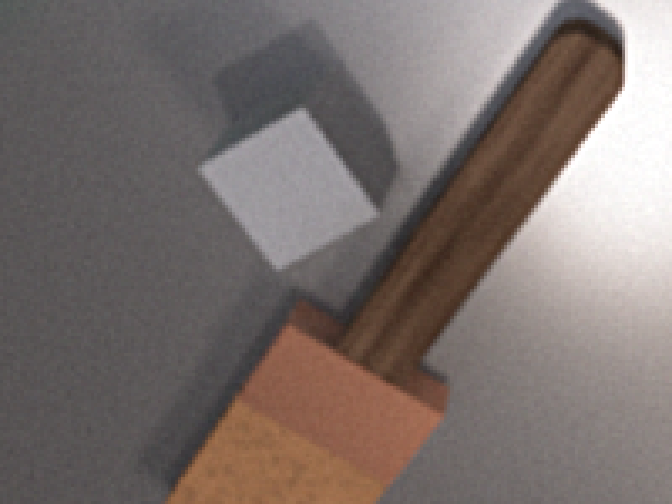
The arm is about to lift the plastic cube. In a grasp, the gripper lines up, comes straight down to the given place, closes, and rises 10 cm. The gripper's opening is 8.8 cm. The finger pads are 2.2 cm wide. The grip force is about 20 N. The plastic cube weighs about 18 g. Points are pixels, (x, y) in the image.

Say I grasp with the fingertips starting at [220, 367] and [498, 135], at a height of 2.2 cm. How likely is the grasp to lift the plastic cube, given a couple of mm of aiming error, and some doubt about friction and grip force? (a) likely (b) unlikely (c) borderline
c
